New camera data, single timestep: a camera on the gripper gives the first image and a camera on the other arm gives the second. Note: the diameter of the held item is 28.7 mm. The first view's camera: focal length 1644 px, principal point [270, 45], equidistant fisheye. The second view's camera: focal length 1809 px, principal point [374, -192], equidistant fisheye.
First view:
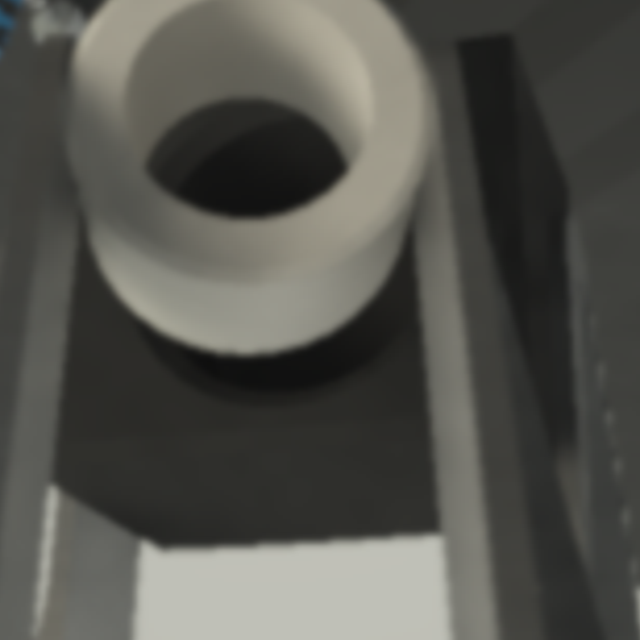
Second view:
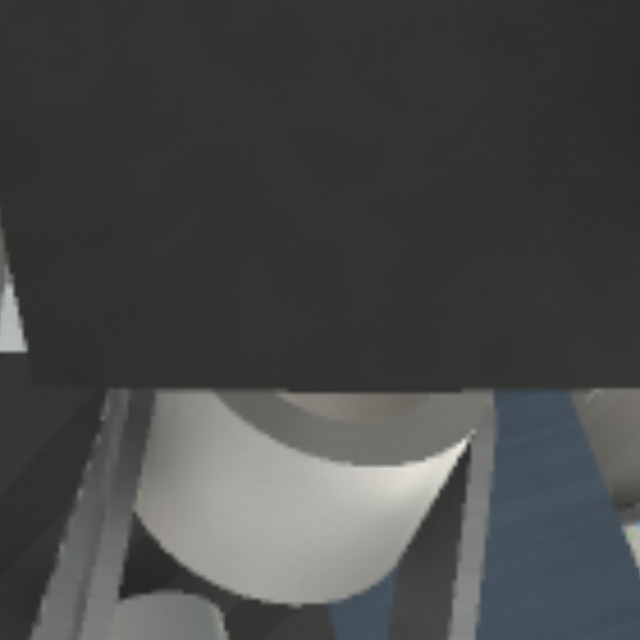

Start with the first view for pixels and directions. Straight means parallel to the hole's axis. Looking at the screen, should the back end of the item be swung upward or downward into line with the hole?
upward

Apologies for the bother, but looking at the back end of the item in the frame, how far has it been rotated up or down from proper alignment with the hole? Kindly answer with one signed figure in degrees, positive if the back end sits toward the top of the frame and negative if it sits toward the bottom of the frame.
-5°

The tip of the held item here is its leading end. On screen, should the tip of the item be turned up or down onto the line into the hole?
down

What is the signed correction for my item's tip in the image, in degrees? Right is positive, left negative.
19°

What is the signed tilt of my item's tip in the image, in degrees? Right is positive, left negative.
-19°

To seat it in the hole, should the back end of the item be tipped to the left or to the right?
left

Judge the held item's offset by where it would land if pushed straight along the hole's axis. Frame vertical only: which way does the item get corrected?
Toward the top

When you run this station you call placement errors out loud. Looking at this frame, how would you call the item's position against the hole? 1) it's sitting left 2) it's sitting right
2
